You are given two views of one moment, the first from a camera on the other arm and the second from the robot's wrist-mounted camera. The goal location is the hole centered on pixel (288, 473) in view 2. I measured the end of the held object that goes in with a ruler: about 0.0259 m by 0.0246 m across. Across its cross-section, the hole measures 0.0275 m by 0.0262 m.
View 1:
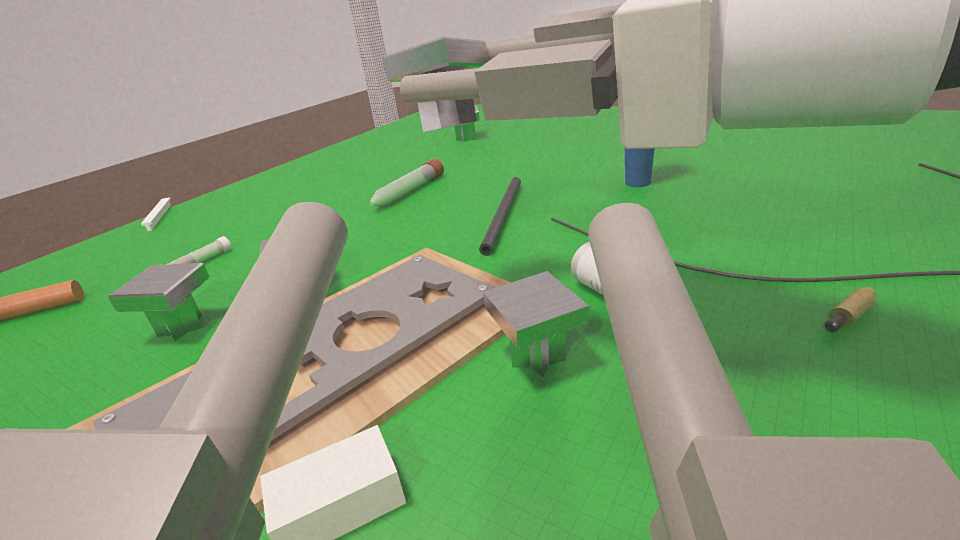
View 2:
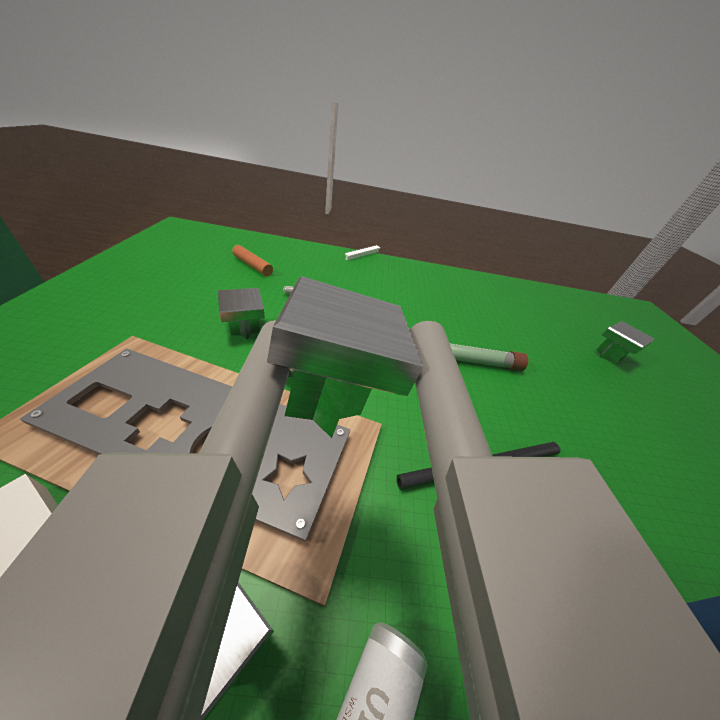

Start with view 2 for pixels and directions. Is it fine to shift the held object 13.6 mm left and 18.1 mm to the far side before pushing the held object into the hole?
No. Tilt the held object's top 11° left and 9° to the near side, pivoting on its leading end. Twist it 17° clockwise, as seen from its top. Then make that move, and push it straight in.
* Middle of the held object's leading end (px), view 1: (450, 126)
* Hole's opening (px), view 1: (433, 291)
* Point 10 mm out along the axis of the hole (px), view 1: (430, 276)
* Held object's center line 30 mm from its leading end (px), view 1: (437, 60)
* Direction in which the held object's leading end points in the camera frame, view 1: [0.18, 0.94, 0.27]
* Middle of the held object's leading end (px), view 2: (322, 406)
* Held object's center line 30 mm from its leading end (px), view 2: (347, 329)
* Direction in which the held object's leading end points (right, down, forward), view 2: [-0.31, 0.80, 0.51]
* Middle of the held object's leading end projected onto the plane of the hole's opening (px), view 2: (313, 503)
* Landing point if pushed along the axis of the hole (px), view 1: (471, 281)

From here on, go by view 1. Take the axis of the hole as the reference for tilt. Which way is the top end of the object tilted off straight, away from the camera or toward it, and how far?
Away from the camera, 14 degrees

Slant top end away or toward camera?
toward
